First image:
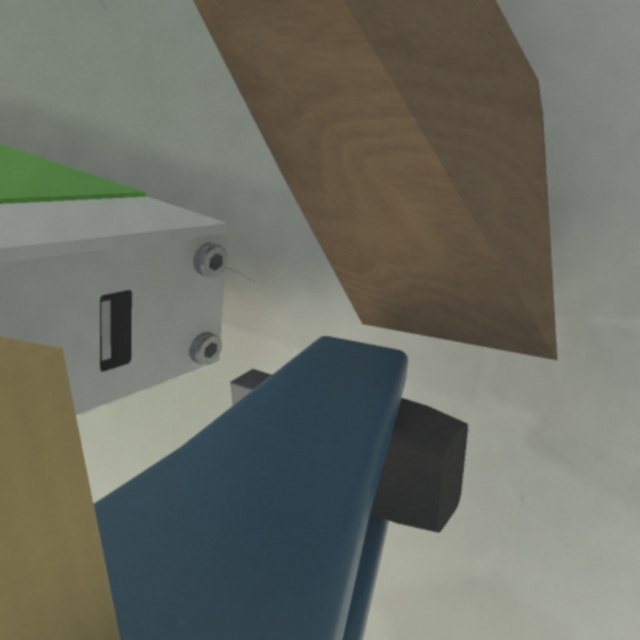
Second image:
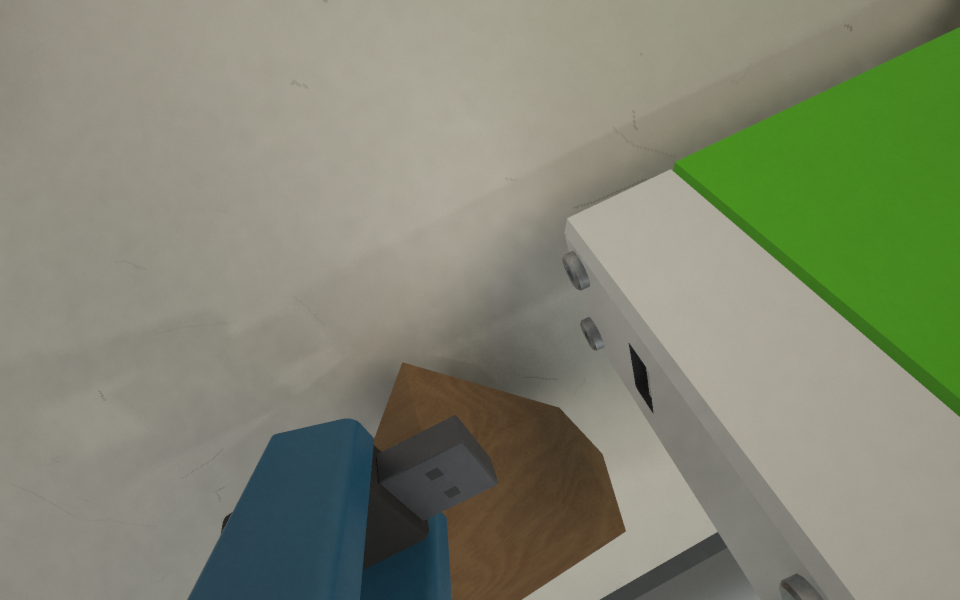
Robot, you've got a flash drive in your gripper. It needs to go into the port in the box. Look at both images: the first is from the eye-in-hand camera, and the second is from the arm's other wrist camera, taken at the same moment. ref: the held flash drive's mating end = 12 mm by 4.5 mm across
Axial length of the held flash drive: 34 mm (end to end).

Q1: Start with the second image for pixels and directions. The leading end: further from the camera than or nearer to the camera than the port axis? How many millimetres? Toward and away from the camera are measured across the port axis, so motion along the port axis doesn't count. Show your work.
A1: The second image: leading end at (478, 450), port at (641, 379)
The first image: leading end at (243, 408), port at (116, 330)
Let g be the gap along the axis, d the offset away from the second image's camera, and s the offset downward in the second image
s ≈ -0.6 mm
In the second image it looks 23.1 mm out along the axis: 0.98 g + 0.19 d = 23.1
In the first image it looks 4.0 mm across the axis (down is positive): -0.99 d + 0.1 s = 4.0
Solving: g = 24.4 mm, d = -4.1 mm
Final answer: nearer, 4.1 mm

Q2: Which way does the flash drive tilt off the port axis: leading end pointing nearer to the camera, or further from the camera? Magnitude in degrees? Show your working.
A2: If it were straight, the flash drive would be seen about 99° from end-on
It's seen about 101° from end-on
Its rear end leans 101 - 99 = 2° further from the camera, so its leading end points nearer to the camera
Final answer: nearer, 2 degrees

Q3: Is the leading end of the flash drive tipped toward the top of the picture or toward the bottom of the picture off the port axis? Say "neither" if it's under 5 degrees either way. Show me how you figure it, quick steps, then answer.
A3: Leading end at (478, 450)
10 mm back along its center line: (412, 482)
If it were straight, that would be at (410, 481)
The difference has a component of 2.1 px toward the bottom of the picture
At about 7.76 px/mm, that's 2.1 / 7.76 = 0.3 mm
Its rear end leans asin(0.3 / 10) = 2° that way, so its leading end points toward the top of the picture
Final answer: neither

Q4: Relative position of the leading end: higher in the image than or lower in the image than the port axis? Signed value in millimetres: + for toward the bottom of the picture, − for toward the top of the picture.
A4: -0.6

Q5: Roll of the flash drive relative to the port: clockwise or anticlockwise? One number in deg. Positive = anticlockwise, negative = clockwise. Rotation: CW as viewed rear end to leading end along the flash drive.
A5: 8

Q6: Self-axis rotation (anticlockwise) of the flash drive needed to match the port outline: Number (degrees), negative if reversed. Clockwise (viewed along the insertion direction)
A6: -8

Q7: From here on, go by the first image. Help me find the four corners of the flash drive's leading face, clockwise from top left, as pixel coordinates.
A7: (228, 381), (252, 367), (257, 433), (235, 449)

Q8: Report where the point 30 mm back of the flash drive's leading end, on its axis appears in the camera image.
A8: (429, 470)

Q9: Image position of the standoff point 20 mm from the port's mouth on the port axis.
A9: (227, 372)

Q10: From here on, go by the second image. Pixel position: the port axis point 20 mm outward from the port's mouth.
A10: (511, 439)

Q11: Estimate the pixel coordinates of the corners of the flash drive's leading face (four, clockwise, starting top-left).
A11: (455, 413), (490, 457), (499, 484), (463, 441)

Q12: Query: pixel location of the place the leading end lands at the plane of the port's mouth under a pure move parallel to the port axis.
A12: (644, 372)

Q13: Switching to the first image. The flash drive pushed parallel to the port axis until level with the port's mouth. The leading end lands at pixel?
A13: (107, 356)
